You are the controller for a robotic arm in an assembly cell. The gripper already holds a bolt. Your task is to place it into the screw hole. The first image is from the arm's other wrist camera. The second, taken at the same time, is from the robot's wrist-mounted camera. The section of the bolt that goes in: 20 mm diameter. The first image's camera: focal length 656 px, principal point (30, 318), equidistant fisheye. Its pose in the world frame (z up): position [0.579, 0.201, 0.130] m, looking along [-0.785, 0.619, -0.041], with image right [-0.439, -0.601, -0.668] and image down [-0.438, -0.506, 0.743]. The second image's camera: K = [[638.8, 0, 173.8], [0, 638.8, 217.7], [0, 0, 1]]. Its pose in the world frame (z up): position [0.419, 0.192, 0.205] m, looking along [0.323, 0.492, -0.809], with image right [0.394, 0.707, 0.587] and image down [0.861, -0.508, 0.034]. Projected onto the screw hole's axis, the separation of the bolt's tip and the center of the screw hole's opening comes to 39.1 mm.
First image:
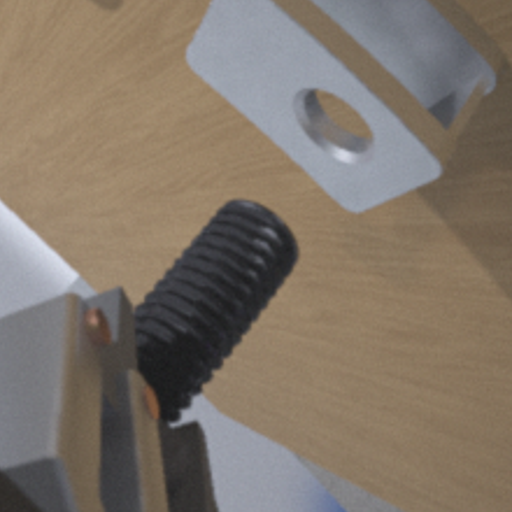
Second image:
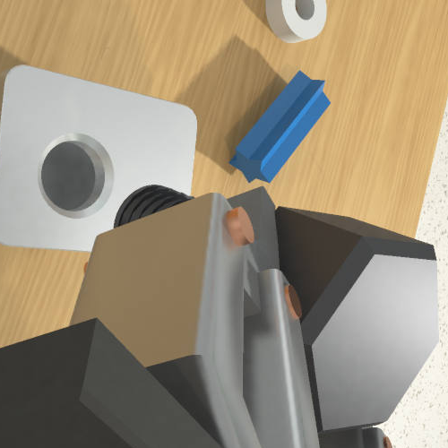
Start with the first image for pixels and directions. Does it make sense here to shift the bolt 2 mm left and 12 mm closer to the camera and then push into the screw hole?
No. That move goes the wrong way. Tilt the bolt's rear end 13° farther from the camera, pivoting on its tip. Shift the bolt 2 mm left and 12 mm farther from the camera. Then slide it straight in.
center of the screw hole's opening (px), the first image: (333, 127)
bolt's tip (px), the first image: (259, 234)
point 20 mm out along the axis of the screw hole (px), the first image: (288, 183)
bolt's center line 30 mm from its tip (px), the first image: (176, 340)
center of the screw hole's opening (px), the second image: (77, 175)
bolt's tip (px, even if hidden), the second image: (148, 224)
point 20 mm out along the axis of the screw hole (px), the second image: (113, 174)
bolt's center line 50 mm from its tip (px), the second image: (300, 302)
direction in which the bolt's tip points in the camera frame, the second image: [-0.56, -0.26, 0.79]
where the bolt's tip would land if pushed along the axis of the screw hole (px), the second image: (71, 218)
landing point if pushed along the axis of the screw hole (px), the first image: (357, 111)
